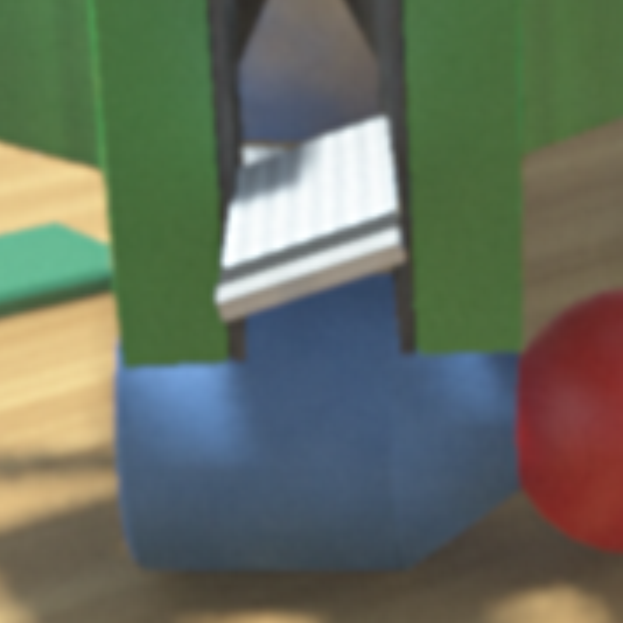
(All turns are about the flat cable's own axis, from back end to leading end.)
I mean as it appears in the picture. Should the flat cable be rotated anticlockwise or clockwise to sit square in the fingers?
clockwise
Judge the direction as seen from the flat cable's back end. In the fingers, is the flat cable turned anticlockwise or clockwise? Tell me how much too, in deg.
clockwise, 16°
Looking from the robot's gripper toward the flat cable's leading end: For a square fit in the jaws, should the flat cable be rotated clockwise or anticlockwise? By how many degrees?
anticlockwise, 16°
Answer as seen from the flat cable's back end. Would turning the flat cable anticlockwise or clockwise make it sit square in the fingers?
anticlockwise
